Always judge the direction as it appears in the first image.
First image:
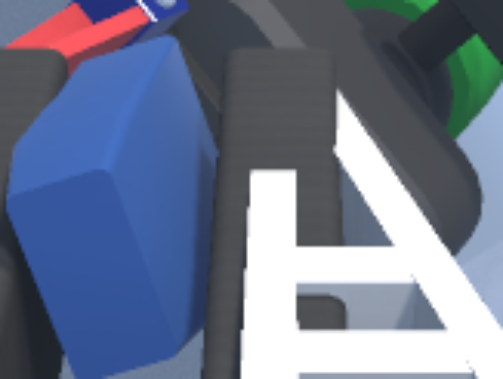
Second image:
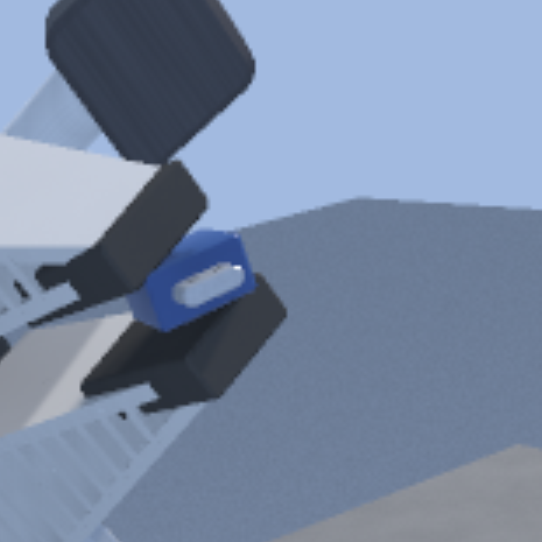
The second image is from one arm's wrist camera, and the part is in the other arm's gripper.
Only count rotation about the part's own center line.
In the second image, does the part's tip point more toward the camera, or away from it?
toward
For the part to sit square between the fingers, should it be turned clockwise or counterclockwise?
clockwise
